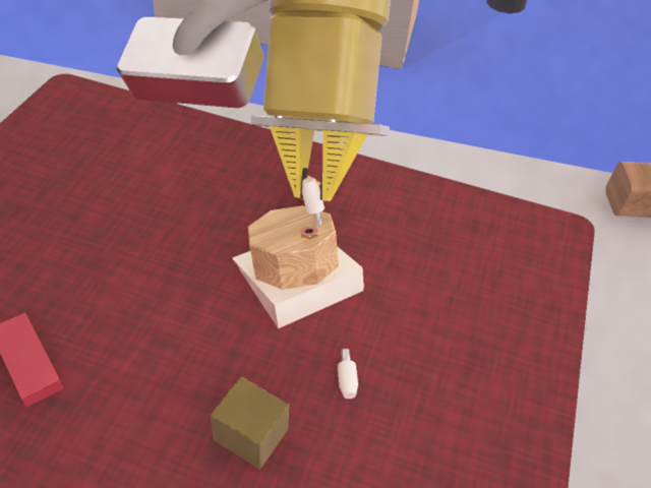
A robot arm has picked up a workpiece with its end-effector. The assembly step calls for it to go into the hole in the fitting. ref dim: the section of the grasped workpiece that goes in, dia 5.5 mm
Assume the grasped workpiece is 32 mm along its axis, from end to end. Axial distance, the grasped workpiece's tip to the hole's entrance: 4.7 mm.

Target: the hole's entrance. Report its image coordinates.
[309, 231]
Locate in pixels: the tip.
[318, 224]
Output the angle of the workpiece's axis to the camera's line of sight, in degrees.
63°
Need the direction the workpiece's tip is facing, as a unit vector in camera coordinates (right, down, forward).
[0.20, 0.86, 0.48]
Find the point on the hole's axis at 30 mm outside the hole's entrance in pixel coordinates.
[304, 190]
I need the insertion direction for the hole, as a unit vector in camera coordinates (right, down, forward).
[0.09, 0.83, 0.55]
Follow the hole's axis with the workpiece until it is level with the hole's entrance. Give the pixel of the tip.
[319, 230]
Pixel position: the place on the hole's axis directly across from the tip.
[308, 225]
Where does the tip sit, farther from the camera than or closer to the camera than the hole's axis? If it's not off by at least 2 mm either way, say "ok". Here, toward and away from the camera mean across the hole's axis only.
ok
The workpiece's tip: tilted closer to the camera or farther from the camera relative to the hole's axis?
Closer
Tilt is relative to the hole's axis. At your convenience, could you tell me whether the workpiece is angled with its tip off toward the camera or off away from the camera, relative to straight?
Toward
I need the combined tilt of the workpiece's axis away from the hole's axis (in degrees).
7°
